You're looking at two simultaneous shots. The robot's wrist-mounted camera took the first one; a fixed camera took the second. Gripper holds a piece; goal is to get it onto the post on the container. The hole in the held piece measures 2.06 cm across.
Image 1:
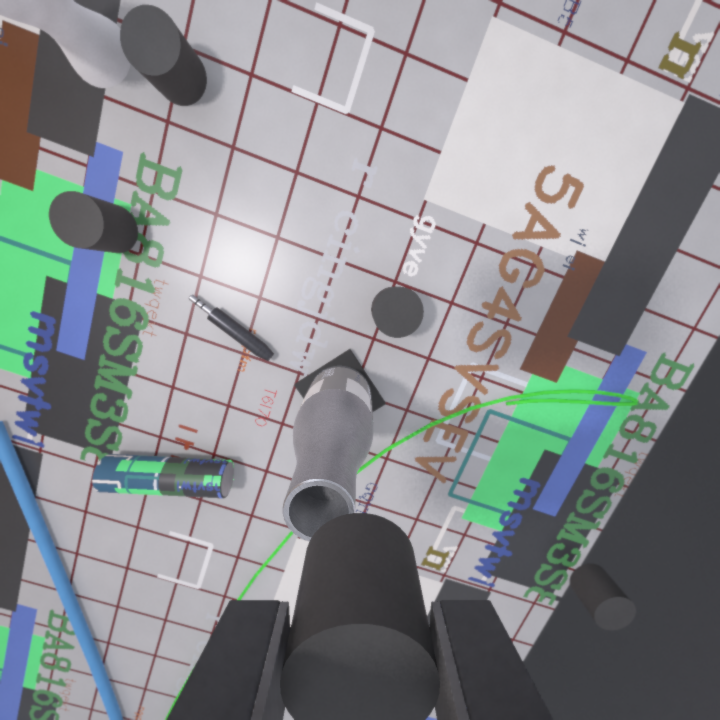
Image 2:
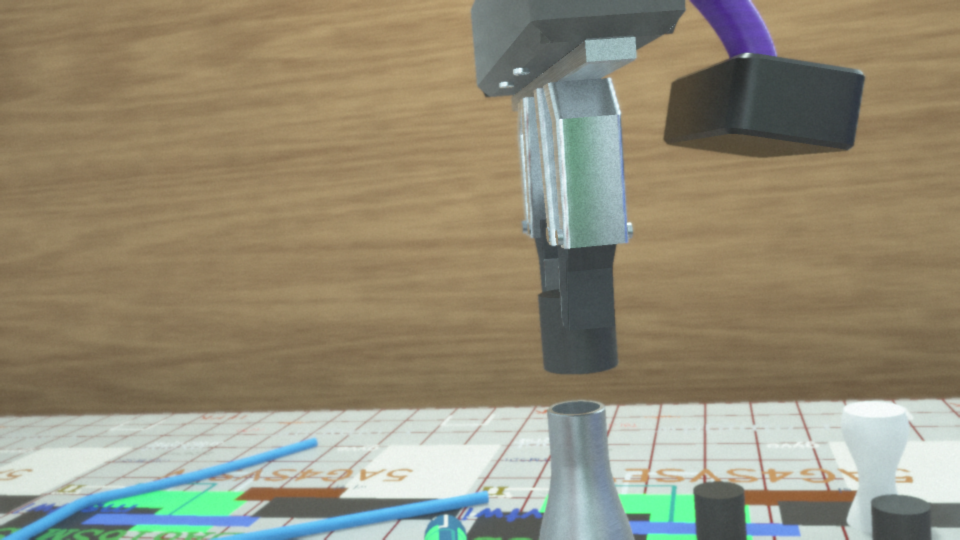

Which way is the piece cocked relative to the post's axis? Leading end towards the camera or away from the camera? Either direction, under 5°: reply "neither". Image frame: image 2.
neither

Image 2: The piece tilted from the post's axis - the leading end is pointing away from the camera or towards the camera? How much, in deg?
0°

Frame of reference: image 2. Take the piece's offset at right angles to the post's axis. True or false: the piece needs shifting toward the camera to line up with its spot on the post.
False

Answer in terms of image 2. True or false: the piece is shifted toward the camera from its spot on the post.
True
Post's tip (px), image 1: (318, 512)
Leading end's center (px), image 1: (359, 559)
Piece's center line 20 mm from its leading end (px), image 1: (359, 657)
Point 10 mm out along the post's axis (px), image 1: (313, 540)
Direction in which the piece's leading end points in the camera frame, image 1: [0.00, -0.22, 0.98]
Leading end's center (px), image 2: (580, 366)
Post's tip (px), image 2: (575, 407)
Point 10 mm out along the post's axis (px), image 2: (573, 378)
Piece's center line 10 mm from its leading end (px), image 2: (578, 335)
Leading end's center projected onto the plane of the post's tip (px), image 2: (584, 415)
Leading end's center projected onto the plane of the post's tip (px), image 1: (359, 510)

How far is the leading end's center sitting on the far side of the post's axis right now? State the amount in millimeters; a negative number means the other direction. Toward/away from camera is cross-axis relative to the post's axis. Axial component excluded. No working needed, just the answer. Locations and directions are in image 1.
-2

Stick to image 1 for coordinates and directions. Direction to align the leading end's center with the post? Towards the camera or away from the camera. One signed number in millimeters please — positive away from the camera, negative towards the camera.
2
